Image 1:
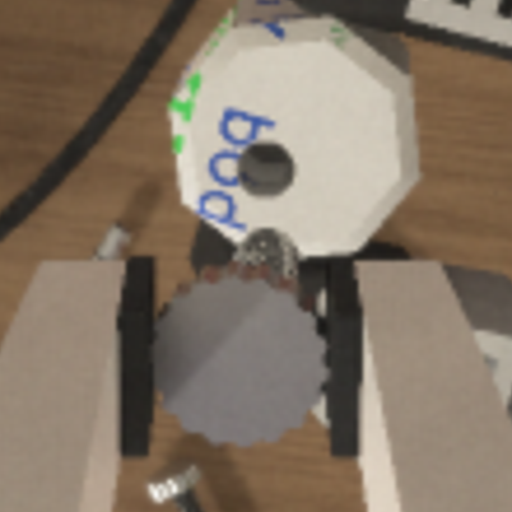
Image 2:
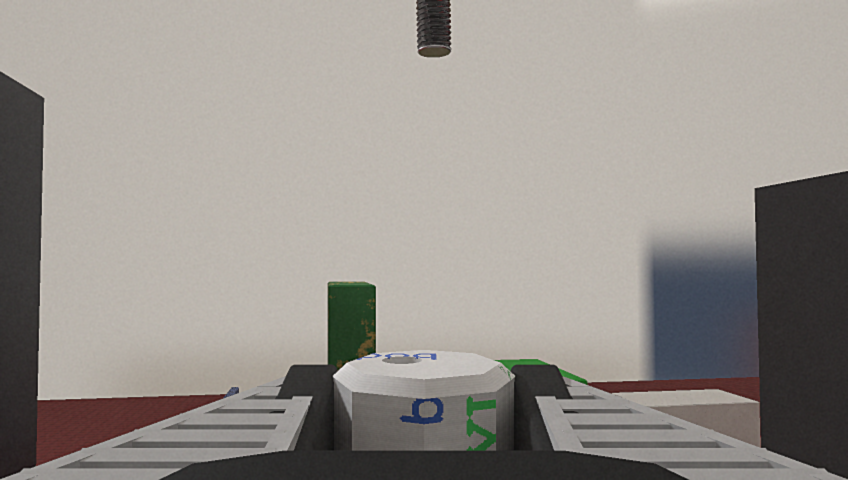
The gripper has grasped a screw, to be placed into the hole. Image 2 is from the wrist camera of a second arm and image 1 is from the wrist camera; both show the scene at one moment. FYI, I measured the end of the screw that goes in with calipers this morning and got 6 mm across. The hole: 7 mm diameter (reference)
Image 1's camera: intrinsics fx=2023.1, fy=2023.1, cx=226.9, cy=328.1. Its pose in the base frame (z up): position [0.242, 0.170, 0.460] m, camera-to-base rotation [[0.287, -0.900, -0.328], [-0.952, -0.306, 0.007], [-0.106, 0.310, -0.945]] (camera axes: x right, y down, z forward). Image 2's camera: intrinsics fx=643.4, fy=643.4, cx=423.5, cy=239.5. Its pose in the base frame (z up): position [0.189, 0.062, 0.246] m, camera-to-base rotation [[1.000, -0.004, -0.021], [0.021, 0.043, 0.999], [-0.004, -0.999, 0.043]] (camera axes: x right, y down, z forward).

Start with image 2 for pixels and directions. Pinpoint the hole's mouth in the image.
(402, 360)
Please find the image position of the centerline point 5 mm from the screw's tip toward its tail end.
(433, 23)
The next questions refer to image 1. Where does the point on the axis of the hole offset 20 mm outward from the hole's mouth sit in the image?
(256, 215)
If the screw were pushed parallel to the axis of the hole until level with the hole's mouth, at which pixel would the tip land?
(288, 128)
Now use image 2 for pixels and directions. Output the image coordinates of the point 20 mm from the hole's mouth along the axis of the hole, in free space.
(402, 243)
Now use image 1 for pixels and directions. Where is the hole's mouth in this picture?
(265, 170)
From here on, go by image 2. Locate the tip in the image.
(434, 52)
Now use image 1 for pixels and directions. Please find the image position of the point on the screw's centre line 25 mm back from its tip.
(241, 349)
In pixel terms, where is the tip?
(267, 257)
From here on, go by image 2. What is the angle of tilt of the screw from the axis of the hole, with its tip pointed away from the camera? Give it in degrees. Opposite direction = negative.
-2.0
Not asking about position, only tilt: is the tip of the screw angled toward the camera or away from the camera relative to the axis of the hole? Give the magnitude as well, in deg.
Toward, 2.0°
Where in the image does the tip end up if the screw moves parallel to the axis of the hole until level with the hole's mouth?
(434, 361)
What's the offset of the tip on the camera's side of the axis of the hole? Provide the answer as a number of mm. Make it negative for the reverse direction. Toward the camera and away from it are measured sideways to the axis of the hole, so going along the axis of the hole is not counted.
+1.3
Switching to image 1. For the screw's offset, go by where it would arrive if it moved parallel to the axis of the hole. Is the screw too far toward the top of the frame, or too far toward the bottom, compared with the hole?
Too far toward the top
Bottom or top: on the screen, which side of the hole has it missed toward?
top
